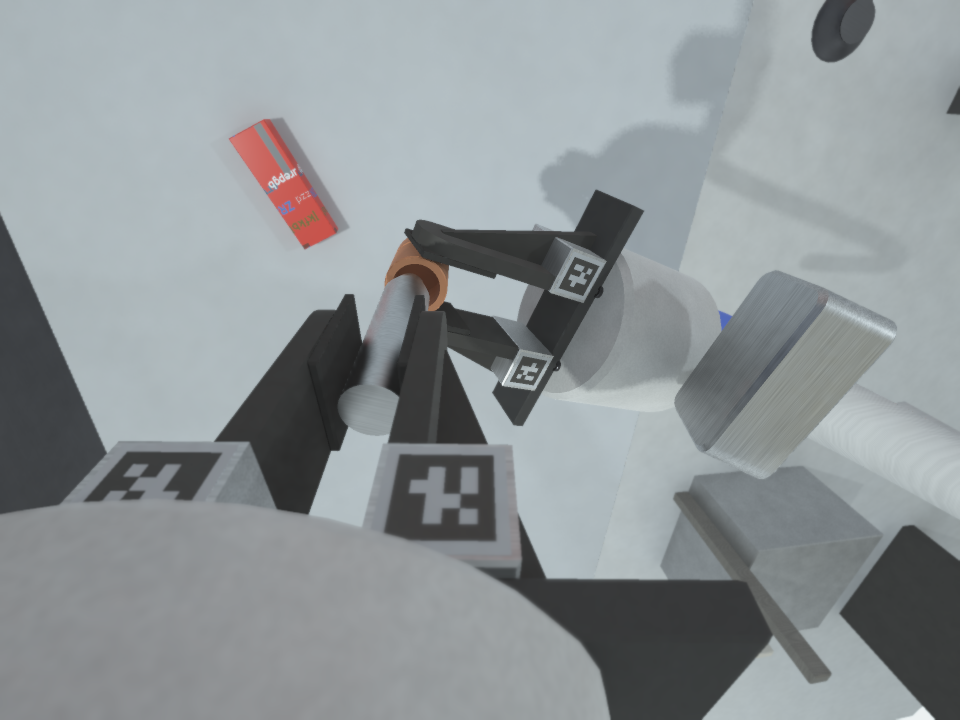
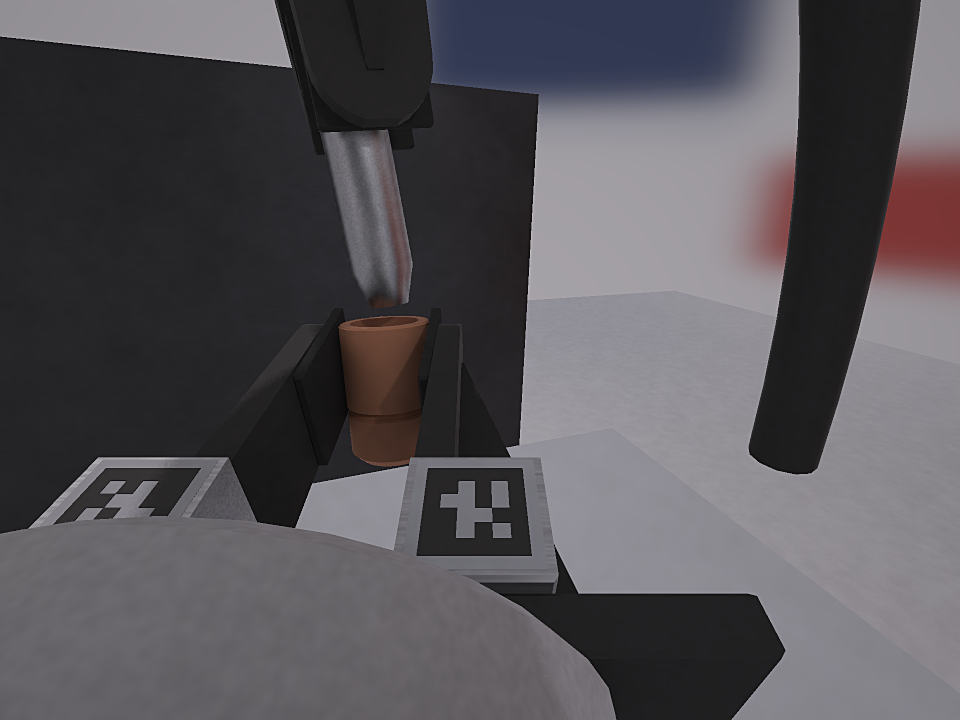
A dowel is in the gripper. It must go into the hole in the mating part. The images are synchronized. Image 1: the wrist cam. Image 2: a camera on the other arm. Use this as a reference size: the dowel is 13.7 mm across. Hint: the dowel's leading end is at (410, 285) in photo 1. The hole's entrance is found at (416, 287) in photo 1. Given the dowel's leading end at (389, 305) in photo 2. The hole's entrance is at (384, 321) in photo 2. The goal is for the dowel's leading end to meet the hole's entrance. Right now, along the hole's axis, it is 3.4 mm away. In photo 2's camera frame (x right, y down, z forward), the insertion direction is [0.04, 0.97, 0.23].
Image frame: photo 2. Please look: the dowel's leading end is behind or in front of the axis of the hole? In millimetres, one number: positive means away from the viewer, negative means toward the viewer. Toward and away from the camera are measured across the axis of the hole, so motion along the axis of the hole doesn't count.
1.7
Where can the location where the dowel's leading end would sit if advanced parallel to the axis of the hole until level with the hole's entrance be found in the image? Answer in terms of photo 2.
(390, 320)
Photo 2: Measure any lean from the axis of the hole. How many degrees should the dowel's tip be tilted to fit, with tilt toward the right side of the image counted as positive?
-6°
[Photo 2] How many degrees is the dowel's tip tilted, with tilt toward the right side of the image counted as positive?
6°
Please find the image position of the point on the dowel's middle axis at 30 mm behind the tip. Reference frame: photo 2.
(361, 164)
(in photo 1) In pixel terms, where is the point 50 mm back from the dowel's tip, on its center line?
(379, 386)
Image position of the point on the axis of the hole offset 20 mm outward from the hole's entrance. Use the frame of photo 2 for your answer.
(376, 228)
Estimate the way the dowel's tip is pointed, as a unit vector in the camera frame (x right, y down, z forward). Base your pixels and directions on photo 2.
[0.15, 0.96, 0.23]
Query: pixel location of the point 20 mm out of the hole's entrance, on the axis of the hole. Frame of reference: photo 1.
(410, 311)
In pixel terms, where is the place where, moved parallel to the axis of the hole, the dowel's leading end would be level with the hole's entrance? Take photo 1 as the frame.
(411, 282)
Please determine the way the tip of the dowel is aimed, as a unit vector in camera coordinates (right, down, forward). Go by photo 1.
[0.00, -0.57, 0.82]
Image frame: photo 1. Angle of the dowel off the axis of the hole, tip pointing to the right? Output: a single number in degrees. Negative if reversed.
1
